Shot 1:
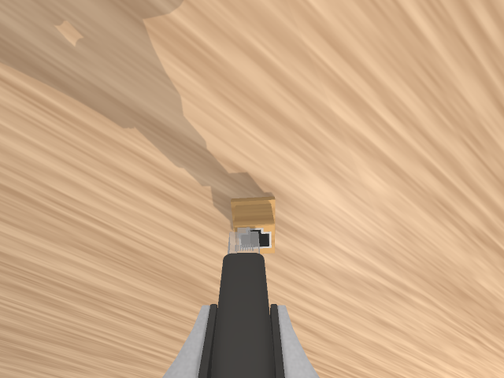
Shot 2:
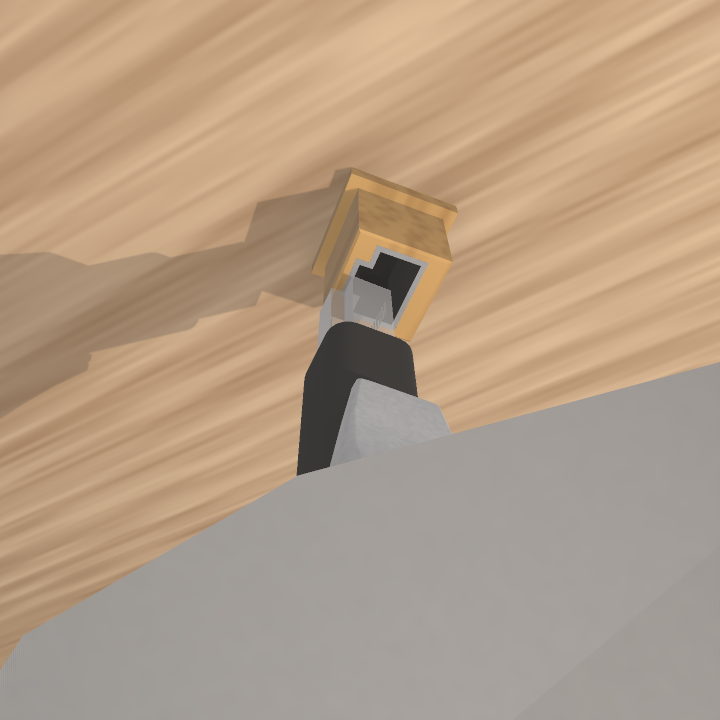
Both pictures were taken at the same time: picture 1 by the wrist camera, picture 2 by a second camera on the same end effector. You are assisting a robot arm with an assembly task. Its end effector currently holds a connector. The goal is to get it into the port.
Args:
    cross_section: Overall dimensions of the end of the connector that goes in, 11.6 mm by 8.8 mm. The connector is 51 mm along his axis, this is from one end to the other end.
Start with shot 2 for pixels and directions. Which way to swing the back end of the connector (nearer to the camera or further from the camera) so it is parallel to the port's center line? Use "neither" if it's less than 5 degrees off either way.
neither
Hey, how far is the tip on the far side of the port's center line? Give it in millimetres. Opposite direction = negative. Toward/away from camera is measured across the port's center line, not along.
+2.7
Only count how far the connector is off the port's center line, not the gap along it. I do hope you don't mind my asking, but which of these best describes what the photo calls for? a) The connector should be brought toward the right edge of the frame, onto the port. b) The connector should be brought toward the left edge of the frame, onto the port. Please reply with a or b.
a
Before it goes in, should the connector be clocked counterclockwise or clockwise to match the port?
counterclockwise
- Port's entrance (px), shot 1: (255,240)
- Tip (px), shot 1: (244,237)
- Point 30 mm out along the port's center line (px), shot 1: (258,305)
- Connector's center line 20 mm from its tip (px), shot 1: (243,277)
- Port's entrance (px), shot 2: (386,289)
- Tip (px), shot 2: (357,310)
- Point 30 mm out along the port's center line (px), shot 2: (395,408)
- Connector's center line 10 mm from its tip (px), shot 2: (357,346)
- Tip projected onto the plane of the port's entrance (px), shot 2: (356,304)
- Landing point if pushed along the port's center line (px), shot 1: (244,234)
